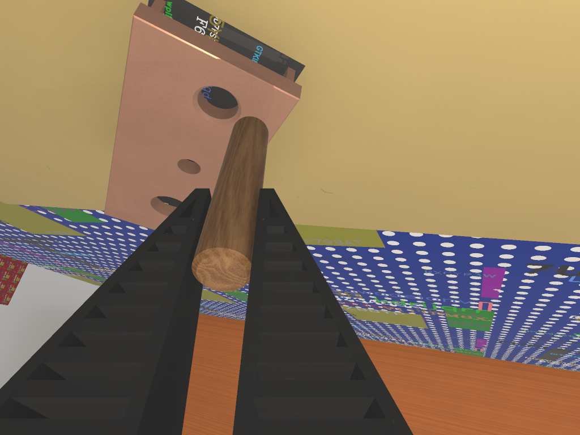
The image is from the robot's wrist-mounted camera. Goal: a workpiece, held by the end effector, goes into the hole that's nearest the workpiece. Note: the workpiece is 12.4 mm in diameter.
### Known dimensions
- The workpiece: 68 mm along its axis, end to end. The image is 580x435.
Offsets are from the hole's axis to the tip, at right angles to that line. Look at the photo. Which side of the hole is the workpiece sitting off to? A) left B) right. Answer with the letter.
B
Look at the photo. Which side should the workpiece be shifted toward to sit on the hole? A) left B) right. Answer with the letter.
A
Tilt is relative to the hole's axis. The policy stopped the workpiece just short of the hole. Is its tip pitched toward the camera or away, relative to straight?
Its tip is pitched away from the camera.
